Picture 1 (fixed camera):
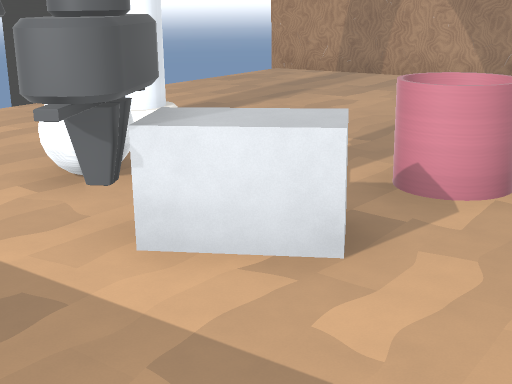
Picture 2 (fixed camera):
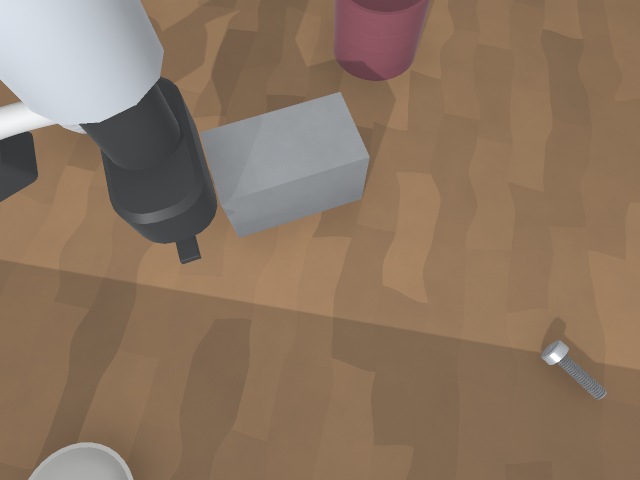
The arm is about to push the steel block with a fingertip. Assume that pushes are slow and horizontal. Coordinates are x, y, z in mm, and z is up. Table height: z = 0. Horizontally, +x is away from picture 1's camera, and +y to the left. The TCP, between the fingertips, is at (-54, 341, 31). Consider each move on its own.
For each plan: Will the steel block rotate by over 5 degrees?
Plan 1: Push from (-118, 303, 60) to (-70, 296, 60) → Yes
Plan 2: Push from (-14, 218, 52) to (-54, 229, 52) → Yes
